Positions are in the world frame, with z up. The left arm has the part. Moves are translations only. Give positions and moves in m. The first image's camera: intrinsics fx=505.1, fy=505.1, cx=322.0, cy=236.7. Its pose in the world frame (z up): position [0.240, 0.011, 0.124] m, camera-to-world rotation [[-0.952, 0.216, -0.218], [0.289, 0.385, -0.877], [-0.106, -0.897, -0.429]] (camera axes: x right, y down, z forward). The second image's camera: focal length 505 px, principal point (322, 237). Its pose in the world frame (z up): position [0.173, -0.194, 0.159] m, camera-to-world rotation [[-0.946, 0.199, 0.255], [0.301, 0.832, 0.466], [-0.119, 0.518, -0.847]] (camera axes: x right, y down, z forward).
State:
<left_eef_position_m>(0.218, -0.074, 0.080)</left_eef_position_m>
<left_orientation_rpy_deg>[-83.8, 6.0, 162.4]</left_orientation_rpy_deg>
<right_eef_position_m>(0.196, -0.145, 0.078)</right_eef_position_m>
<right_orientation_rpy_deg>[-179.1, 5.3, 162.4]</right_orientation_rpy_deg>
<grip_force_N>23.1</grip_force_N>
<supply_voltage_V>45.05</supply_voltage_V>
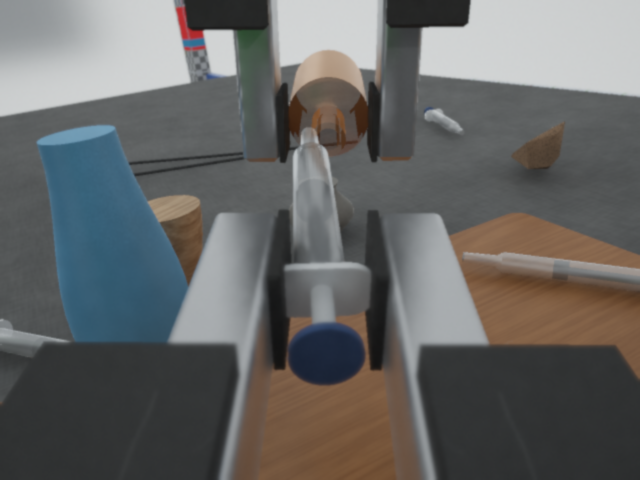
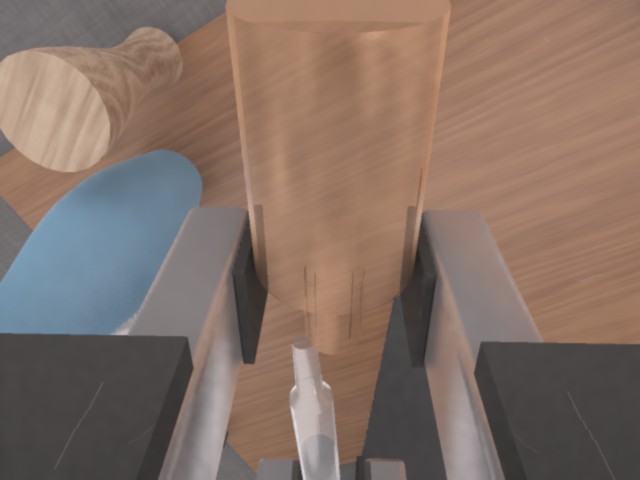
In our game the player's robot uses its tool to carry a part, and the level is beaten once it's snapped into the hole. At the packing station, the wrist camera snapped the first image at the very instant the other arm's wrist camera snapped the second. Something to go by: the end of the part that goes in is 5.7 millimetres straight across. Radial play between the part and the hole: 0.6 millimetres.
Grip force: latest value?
23.1 N
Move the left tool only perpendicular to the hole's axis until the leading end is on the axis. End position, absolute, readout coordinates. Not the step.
(0.213, -0.073, 0.078)
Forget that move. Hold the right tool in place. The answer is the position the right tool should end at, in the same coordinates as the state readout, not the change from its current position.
(0.196, -0.145, 0.078)
